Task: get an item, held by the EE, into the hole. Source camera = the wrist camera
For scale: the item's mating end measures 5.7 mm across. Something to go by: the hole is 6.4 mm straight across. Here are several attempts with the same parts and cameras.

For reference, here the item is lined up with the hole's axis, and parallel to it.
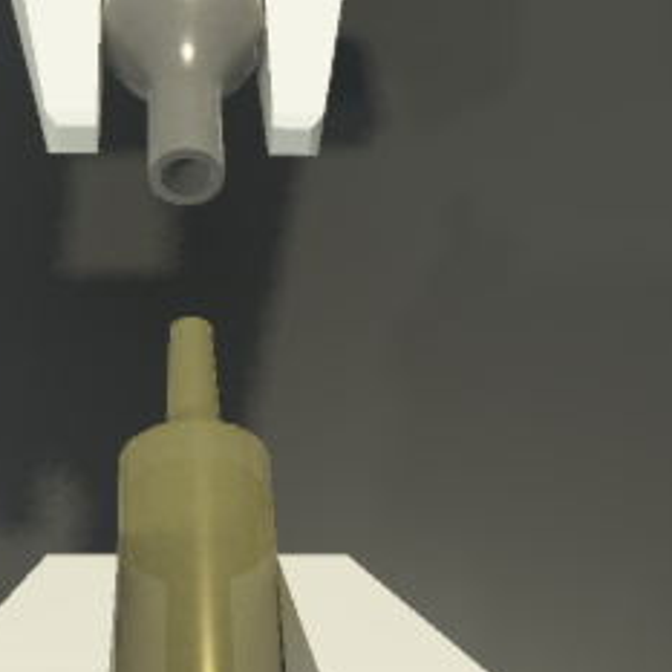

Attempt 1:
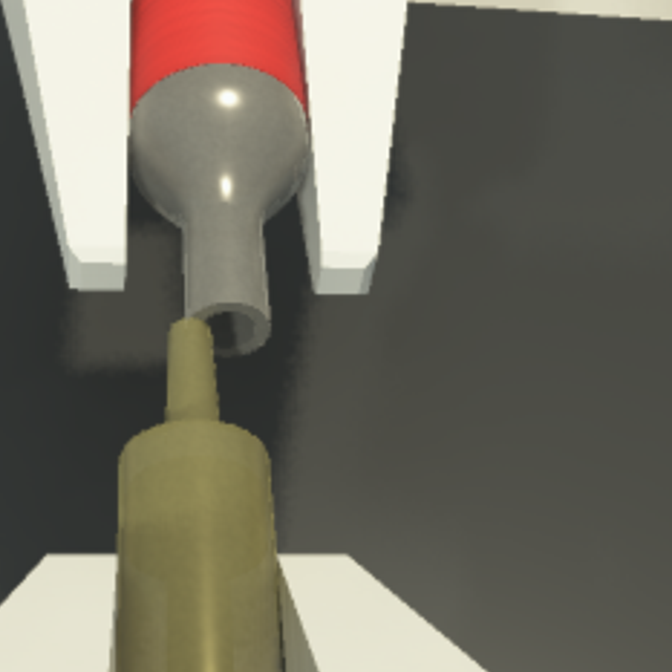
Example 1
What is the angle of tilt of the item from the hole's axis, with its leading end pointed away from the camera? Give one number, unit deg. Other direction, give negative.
0
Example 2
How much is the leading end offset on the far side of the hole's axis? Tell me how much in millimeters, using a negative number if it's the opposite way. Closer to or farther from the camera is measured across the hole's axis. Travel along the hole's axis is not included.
-0.2
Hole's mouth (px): (227, 330)
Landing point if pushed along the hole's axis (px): (190, 330)

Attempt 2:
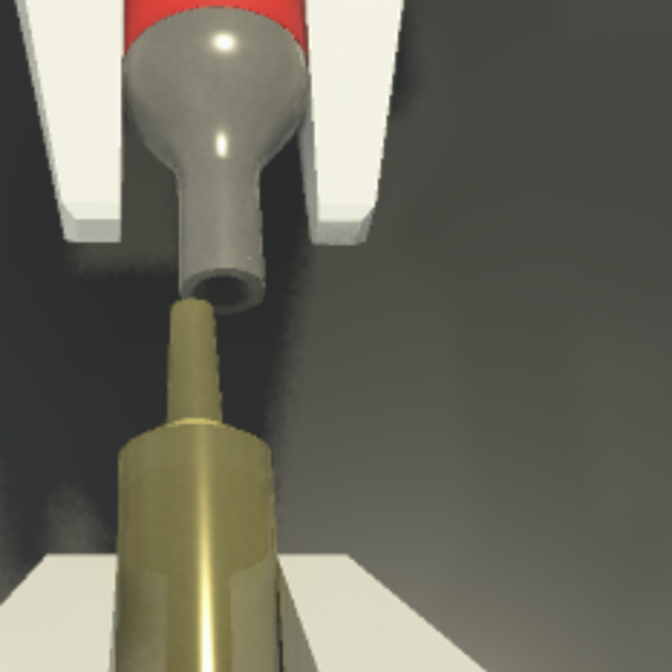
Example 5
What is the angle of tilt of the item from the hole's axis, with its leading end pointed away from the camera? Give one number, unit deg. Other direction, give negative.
0
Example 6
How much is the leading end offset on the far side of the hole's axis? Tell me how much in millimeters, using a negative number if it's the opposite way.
-2.1
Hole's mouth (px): (222, 292)
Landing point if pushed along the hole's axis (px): (191, 282)

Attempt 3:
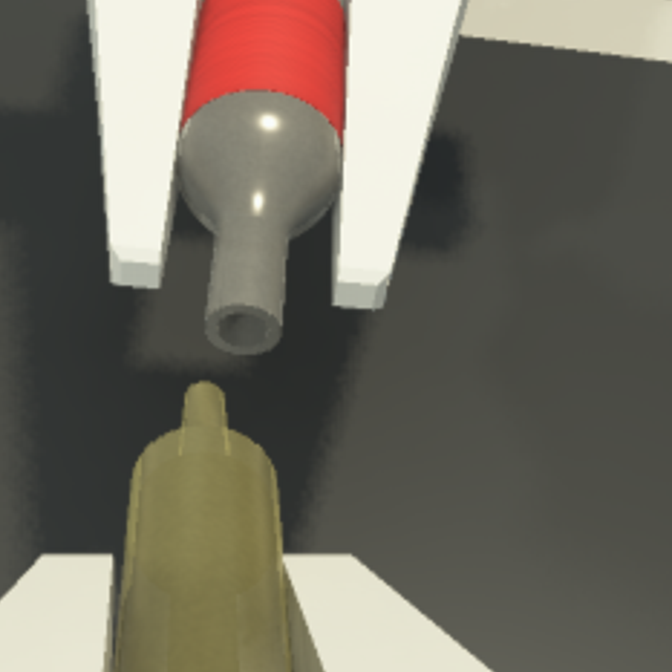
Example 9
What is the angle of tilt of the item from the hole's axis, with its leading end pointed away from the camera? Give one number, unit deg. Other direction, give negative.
21
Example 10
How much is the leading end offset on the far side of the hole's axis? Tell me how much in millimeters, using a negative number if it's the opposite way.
-0.1
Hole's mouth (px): (242, 330)
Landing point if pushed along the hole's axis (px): (213, 326)

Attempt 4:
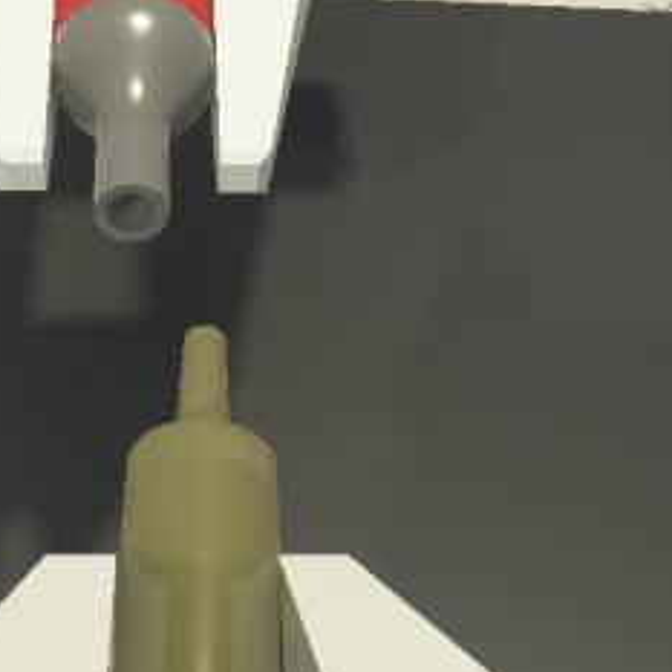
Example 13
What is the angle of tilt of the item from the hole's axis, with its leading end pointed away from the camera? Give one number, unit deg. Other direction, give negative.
1
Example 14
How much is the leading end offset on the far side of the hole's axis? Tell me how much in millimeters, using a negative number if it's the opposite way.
-0.1
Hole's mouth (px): (131, 213)
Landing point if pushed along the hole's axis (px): (199, 211)

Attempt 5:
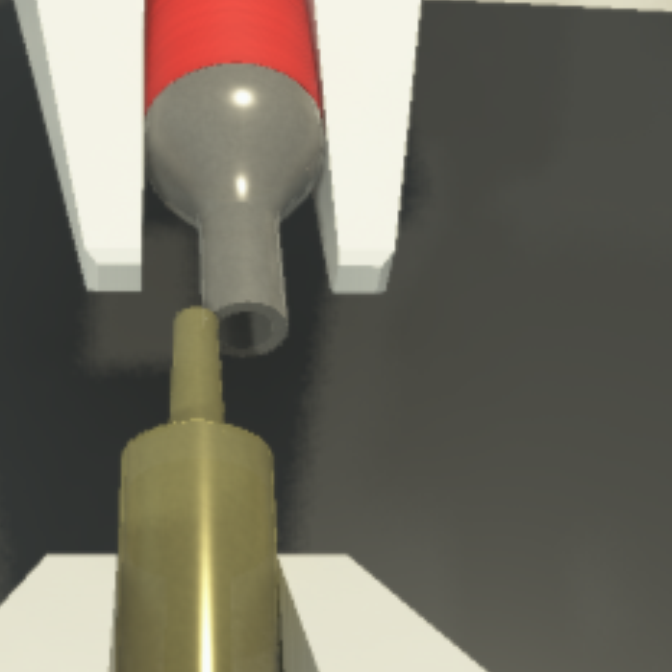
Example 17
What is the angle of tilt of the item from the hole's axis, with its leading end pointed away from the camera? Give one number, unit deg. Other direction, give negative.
-4
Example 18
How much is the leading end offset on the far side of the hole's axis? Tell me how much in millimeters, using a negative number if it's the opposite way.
-2.5
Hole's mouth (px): (245, 330)
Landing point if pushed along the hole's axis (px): (195, 317)

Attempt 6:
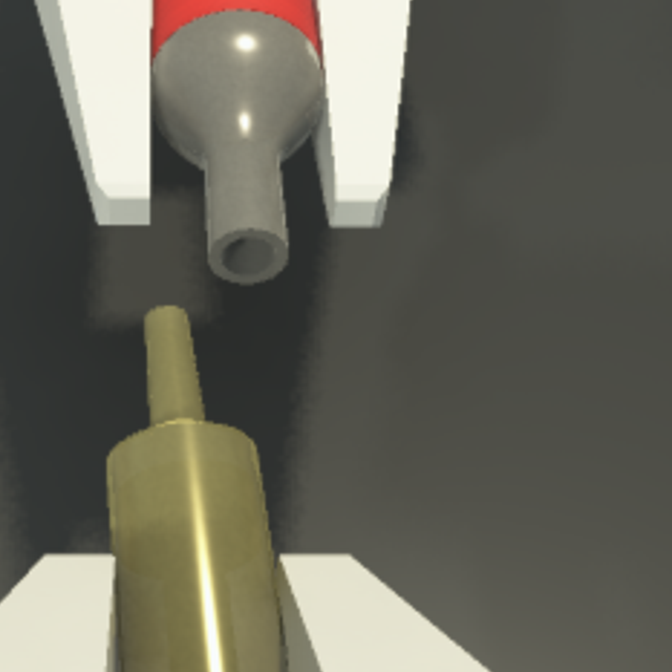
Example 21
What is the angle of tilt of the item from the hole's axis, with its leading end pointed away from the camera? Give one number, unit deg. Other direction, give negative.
-5
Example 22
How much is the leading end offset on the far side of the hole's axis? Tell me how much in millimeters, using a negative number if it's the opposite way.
-3.5
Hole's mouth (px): (248, 256)
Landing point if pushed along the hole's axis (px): (165, 239)

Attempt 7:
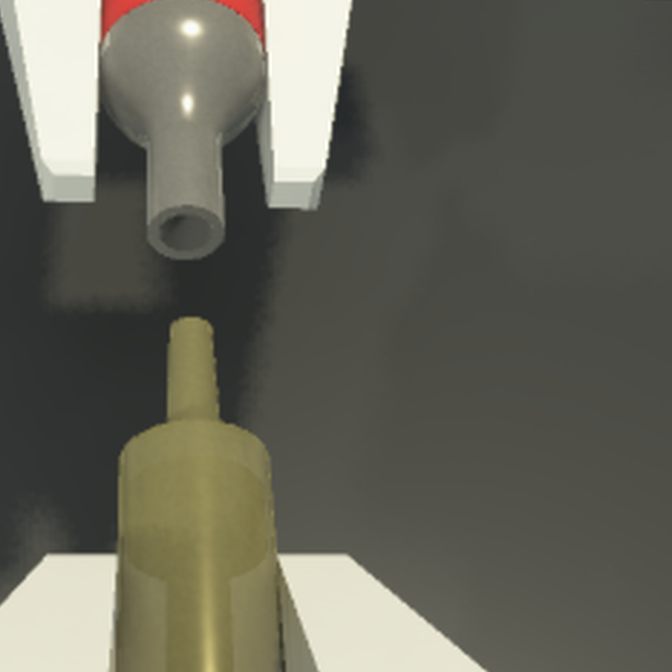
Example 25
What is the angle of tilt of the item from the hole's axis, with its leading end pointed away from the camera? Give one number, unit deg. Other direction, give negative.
0
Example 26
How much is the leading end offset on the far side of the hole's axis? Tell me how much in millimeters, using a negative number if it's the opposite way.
-2.3
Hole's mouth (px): (185, 233)
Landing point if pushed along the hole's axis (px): (187, 219)
